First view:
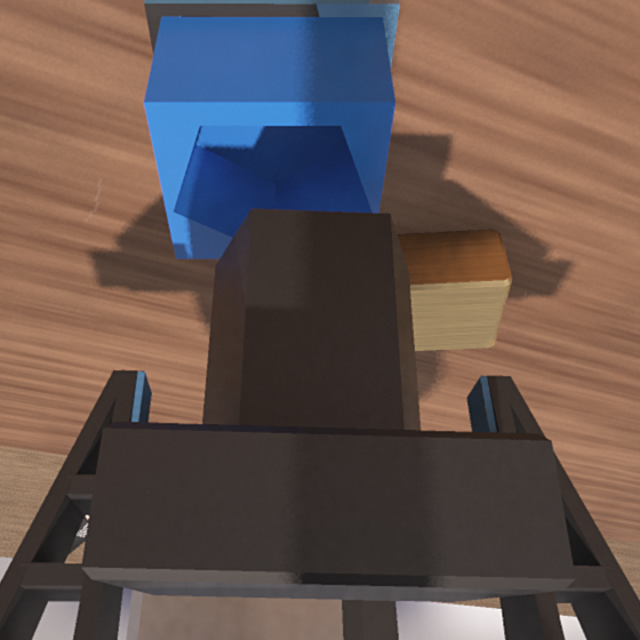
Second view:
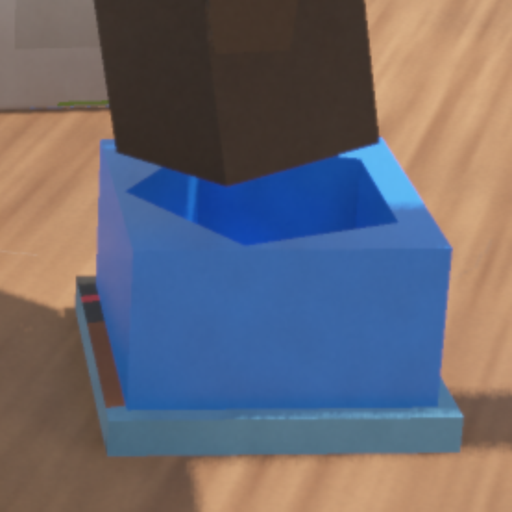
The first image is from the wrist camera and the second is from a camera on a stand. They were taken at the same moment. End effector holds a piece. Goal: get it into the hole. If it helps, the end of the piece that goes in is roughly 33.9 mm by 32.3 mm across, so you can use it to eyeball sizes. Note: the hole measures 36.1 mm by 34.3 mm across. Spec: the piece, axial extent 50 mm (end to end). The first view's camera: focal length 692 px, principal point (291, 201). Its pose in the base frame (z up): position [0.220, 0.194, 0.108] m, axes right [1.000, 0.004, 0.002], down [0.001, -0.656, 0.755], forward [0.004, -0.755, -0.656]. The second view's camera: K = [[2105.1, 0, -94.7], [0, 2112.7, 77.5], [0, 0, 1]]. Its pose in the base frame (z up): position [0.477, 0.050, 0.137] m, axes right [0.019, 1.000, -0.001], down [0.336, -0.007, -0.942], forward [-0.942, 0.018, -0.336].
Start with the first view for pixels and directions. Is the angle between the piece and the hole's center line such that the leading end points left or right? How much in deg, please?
Right, 1 deg

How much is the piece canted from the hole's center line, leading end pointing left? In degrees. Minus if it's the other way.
-1

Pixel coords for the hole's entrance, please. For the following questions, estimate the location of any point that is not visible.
(272, 190)

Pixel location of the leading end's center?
(314, 254)

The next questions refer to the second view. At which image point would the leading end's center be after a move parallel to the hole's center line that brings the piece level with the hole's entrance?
(248, 212)

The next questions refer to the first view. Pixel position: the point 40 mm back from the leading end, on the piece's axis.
(314, 513)

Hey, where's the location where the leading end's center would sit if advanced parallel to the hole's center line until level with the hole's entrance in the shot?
(313, 204)

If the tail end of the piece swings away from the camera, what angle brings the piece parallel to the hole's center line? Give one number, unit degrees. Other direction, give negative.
-10

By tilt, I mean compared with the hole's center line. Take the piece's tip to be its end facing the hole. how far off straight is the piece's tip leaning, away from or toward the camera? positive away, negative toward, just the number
-10°

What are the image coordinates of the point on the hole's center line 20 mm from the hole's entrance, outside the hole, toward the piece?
(270, 286)

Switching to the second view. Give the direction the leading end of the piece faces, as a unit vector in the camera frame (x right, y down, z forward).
[0.17, 0.93, 0.31]

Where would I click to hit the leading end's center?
(252, 131)

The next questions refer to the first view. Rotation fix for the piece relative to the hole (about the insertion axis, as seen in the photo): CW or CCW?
CCW

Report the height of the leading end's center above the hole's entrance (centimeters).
1.12 cm

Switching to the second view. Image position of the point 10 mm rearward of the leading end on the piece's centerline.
(243, 59)

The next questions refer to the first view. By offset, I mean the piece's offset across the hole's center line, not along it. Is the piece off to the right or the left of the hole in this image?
The right

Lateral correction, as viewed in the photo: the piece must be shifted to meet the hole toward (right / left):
Left

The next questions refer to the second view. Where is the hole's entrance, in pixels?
(265, 190)

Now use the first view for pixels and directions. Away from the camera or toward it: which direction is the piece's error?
Away from the camera.

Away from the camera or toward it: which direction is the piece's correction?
Toward the camera.
